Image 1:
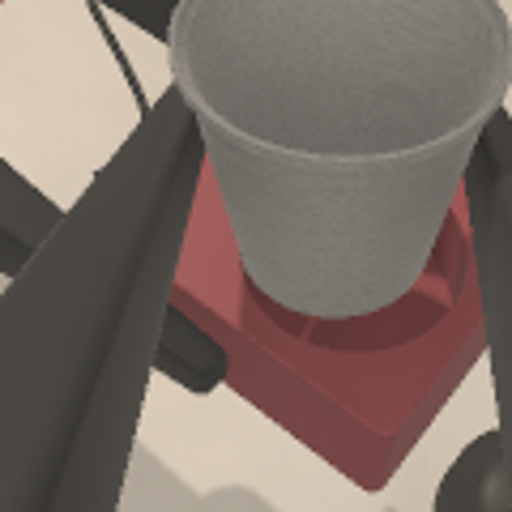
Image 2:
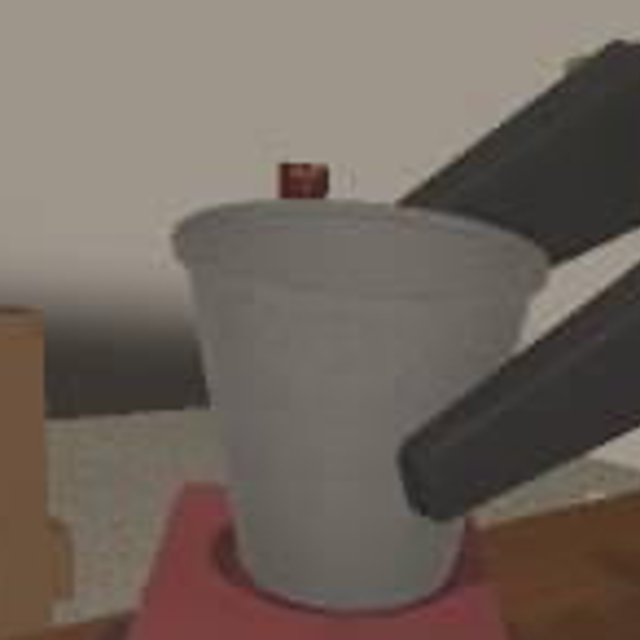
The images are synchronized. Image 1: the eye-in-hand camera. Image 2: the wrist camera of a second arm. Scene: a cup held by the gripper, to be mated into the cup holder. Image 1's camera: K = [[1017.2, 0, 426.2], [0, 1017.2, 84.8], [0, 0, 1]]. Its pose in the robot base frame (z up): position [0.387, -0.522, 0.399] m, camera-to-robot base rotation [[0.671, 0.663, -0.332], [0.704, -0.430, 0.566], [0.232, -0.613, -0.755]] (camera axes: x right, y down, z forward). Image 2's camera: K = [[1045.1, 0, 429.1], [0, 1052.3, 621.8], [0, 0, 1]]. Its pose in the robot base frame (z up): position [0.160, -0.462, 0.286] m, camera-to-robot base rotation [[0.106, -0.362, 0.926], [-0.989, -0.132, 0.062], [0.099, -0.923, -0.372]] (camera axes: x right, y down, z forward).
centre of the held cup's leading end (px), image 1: (335, 236)
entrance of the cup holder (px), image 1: (355, 248)
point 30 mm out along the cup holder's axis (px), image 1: (368, 151)
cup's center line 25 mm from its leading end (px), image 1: (339, 148)
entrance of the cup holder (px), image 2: (337, 554)
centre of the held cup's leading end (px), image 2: (347, 553)
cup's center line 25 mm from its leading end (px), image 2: (354, 416)
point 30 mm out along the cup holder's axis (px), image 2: (351, 387)
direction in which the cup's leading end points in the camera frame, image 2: [-0.09, 0.83, 0.54]
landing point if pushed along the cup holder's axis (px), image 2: (346, 564)
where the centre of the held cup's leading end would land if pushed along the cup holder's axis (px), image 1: (334, 242)
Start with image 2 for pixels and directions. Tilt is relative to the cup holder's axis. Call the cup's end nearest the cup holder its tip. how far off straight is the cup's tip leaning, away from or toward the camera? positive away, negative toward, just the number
+4.1°
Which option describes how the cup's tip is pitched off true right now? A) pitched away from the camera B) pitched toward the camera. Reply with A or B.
A
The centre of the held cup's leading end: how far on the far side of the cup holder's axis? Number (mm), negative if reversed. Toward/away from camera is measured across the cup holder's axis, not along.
-3.8
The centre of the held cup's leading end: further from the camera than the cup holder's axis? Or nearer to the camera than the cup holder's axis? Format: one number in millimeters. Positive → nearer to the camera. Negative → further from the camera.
3.8
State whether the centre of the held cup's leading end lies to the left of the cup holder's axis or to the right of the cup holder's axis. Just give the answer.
right
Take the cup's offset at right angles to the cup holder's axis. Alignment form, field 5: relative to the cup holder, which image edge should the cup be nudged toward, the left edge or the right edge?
Left edge
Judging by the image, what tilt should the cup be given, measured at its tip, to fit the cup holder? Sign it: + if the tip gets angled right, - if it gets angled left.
-1.7°
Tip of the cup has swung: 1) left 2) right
2
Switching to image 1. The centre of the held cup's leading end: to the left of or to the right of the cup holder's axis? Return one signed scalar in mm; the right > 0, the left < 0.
-4.1
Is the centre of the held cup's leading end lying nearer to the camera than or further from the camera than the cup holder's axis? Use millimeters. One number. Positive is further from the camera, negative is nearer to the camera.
0.7
